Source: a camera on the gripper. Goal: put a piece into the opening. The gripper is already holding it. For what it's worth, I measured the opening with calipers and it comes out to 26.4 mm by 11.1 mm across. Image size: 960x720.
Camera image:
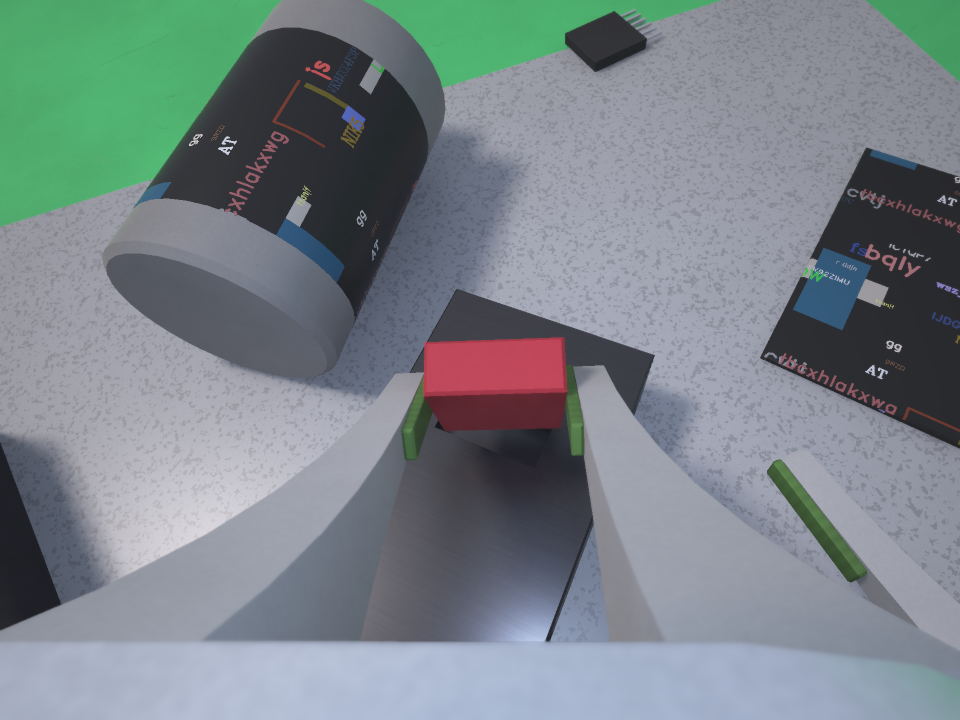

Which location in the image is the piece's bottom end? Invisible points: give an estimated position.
[502, 407]

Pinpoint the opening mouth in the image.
[493, 427]

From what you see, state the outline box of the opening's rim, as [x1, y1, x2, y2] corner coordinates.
[434, 388, 553, 468]

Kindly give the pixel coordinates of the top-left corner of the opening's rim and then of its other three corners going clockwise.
[454, 388], [553, 426], [535, 468], [434, 427]

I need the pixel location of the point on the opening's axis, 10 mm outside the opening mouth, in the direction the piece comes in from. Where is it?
[489, 410]

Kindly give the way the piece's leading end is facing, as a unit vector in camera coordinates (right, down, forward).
[0.08, 0.34, 0.94]

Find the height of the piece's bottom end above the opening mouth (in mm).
10.8

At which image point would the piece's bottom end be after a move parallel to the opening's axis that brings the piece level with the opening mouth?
[505, 425]

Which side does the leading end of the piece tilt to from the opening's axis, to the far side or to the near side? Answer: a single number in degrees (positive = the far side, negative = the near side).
+8

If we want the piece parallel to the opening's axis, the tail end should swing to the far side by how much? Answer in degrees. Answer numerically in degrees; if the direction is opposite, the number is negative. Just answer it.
+8

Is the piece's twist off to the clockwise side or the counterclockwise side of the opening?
counterclockwise

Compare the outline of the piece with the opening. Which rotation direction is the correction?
Clockwise

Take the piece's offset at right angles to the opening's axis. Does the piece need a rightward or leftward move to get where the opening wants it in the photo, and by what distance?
Leftward, 2.9 mm

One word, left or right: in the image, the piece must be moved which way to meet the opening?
left

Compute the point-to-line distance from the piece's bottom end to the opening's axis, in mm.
2.9
